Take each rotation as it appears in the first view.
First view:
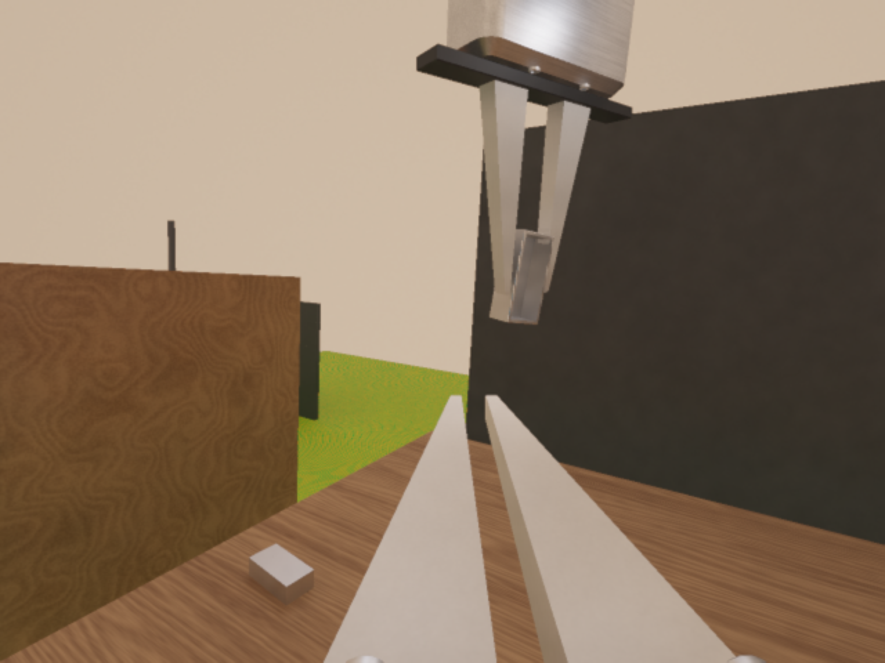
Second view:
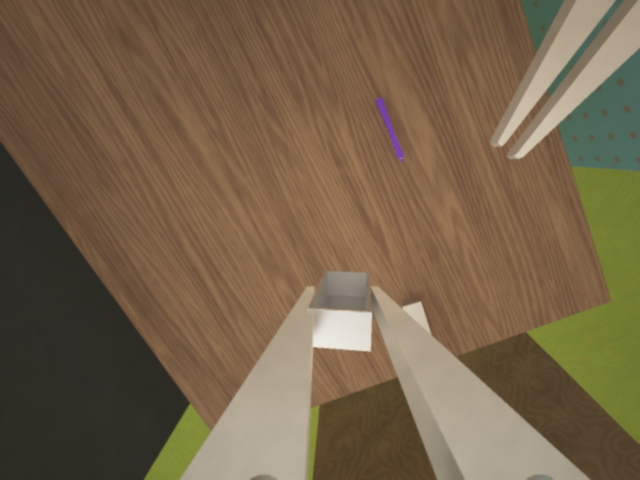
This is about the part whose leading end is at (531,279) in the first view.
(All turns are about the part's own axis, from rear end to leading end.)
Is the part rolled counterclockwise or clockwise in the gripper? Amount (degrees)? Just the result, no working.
8 degrees clockwise
